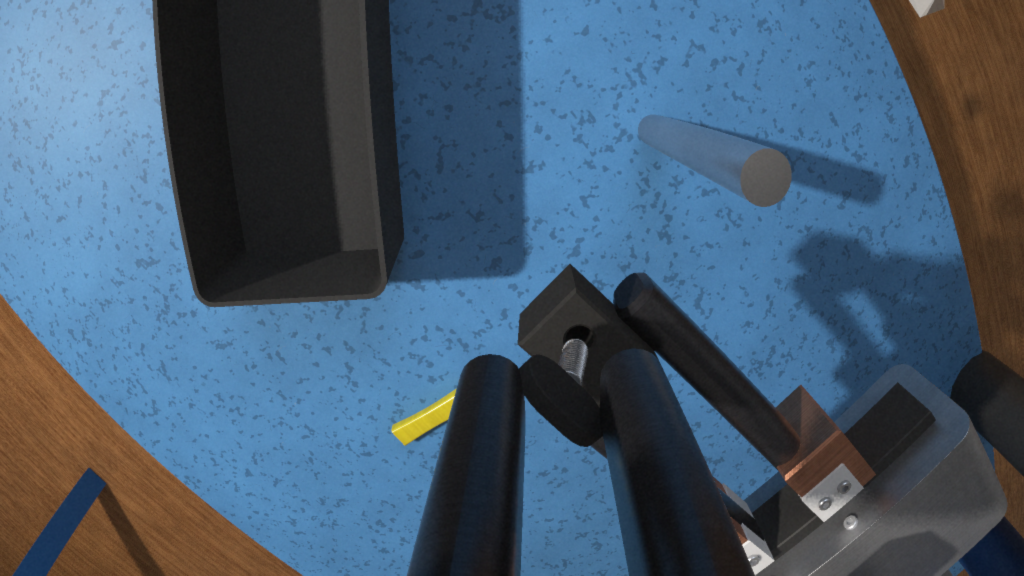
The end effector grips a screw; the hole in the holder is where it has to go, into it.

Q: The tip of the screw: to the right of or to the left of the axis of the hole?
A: left

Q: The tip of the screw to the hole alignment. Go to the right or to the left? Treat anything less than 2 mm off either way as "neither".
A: neither

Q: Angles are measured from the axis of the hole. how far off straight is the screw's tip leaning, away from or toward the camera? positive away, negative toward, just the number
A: +2°

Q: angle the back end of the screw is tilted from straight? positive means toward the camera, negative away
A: +2°

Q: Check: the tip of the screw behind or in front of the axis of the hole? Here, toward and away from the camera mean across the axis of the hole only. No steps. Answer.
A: behind

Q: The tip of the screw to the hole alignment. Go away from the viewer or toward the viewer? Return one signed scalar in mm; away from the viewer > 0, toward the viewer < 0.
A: -1.3

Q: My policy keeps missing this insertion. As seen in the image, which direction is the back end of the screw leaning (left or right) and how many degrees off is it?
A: Left, 9 degrees

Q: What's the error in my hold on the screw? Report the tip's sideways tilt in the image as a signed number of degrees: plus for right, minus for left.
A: 9°
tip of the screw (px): (575, 350)
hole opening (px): (579, 339)
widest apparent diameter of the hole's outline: 29 px
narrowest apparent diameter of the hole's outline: 26 px
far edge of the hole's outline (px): (582, 352)
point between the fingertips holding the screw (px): (562, 395)
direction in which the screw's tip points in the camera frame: [0.20, -0.31, 0.93]
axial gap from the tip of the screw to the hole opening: 2.4 mm
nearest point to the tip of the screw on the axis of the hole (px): (580, 344)
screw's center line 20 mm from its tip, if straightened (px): (582, 390)
